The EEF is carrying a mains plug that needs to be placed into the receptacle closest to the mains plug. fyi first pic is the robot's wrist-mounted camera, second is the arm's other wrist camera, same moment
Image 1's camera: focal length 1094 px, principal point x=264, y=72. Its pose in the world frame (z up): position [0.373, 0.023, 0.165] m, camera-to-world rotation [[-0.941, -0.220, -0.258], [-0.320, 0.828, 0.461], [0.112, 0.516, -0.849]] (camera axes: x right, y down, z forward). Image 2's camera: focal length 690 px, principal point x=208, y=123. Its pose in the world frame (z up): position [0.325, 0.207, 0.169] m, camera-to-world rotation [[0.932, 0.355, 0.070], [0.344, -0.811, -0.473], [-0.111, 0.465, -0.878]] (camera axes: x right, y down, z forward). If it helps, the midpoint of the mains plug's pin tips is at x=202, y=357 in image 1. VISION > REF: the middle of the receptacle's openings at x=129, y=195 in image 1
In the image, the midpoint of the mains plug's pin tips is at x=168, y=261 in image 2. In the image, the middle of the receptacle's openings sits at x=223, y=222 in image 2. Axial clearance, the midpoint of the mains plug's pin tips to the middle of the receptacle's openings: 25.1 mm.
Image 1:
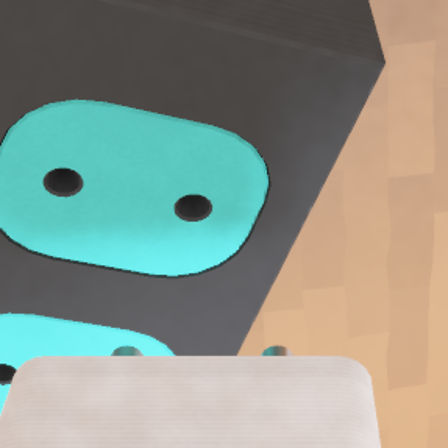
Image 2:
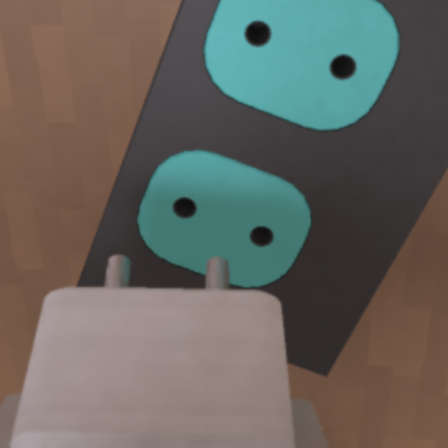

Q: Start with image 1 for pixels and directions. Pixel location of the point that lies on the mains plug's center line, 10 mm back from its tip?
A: x=198, y=408

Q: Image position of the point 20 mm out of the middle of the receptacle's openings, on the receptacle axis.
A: x=125, y=304

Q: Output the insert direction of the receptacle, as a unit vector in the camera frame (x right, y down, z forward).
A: [-0.08, -0.61, 0.79]

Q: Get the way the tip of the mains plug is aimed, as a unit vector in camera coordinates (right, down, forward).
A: [0.00, -0.37, 0.93]

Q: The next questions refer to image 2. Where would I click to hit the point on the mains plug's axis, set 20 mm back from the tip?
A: x=163, y=351

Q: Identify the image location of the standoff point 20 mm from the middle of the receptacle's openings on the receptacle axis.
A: x=218, y=271

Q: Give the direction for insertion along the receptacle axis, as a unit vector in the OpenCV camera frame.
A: [0.07, -0.37, 0.93]

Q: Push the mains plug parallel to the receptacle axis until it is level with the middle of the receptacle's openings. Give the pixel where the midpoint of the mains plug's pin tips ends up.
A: x=182, y=200

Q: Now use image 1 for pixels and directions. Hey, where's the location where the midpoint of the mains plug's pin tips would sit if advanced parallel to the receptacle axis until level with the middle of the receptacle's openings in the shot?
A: x=197, y=217

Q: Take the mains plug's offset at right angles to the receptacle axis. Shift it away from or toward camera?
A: Toward

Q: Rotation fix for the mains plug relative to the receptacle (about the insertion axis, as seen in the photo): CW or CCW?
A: CW

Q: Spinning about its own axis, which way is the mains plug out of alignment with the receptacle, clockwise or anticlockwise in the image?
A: It's out anticlockwise.

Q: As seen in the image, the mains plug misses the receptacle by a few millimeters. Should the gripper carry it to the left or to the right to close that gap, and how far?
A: To the left, 9.7 mm

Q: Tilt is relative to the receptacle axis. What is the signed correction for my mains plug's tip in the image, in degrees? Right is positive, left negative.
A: -5°

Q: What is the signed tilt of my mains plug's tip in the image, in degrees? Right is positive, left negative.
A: 5°

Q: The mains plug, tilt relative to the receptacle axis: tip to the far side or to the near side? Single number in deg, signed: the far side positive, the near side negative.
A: 16

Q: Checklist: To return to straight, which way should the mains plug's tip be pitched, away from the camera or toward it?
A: The tip should be pitched 16° toward the camera.

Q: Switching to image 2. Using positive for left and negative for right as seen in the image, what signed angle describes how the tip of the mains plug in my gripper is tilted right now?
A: 6°

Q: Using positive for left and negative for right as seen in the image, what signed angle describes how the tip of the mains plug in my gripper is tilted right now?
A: 6°

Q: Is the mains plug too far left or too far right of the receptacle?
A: left

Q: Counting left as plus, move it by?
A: -10.0 mm
